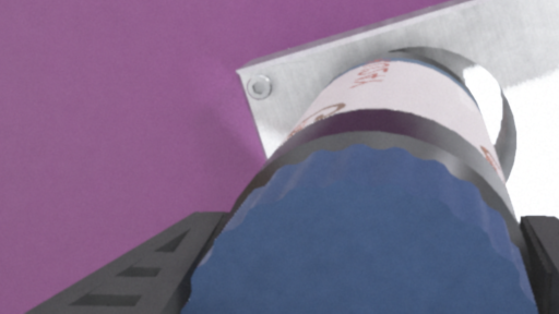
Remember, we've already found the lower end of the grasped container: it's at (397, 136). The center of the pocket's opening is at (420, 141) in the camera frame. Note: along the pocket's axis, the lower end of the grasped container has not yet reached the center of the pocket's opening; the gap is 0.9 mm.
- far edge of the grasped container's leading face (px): (398, 212)
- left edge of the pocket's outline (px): (324, 141)
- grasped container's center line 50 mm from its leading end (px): (380, 232)
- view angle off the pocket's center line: 19 degrees
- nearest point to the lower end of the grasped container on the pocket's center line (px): (420, 142)
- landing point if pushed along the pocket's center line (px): (397, 135)
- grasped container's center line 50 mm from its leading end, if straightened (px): (391, 233)

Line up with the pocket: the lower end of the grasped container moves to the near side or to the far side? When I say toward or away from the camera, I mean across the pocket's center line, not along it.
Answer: far side

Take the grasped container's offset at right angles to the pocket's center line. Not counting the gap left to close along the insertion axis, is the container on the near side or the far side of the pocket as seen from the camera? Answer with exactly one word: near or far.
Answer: near

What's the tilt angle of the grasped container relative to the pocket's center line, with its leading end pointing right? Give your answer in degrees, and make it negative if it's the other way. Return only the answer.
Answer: 2

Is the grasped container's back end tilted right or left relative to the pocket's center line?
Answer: left

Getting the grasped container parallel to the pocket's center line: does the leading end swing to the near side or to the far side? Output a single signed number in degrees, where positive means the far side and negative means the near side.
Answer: 0

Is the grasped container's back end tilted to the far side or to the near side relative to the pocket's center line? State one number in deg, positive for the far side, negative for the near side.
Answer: 0
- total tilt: 2 degrees
